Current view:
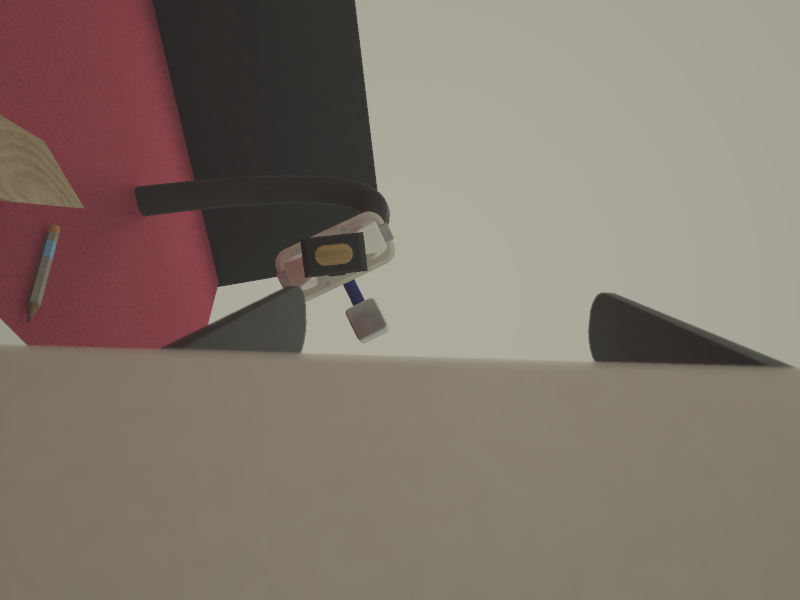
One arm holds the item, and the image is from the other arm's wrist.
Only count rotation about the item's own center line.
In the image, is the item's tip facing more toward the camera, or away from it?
toward
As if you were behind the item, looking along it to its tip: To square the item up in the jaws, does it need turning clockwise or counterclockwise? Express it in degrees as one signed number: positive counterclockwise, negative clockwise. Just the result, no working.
-19
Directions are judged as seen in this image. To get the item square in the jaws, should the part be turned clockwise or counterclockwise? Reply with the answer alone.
counterclockwise
